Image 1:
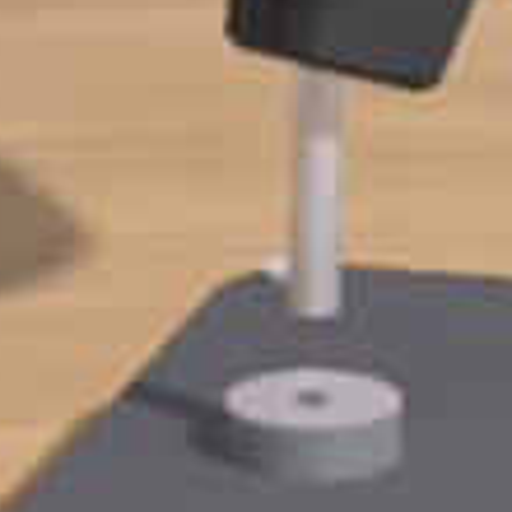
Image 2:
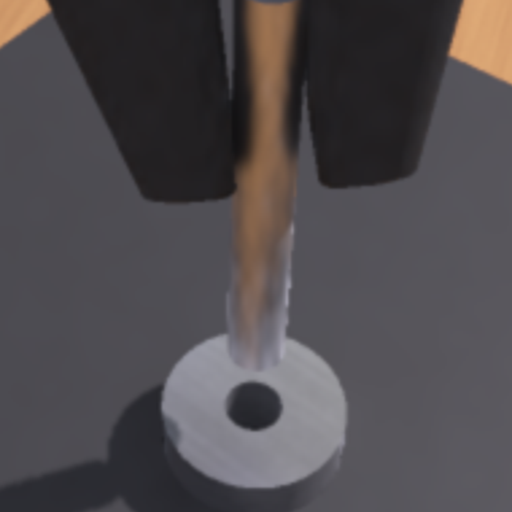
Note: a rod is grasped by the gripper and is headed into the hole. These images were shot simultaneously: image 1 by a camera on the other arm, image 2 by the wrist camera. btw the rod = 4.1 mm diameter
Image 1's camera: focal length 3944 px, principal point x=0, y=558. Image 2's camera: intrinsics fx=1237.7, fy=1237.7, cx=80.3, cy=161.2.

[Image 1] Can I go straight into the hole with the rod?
Yes. It's lined up and straight, so guide it straight in.
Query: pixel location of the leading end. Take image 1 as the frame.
x=313, y=308
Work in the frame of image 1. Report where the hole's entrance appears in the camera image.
x=313, y=398
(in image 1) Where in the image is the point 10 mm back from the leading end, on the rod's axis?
x=316, y=187
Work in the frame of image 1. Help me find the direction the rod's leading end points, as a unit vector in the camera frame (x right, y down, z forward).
[0.01, 0.93, 0.37]
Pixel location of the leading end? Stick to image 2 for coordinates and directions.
x=255, y=348
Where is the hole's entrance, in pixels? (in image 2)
x=253, y=405
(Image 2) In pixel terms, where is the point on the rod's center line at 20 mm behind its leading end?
x=264, y=155
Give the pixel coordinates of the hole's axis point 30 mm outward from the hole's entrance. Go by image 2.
x=264, y=129
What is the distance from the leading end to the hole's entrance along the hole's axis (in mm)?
8
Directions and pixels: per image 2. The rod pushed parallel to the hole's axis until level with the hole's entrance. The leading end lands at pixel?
x=253, y=406
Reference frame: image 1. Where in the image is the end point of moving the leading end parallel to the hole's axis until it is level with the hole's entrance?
x=312, y=398
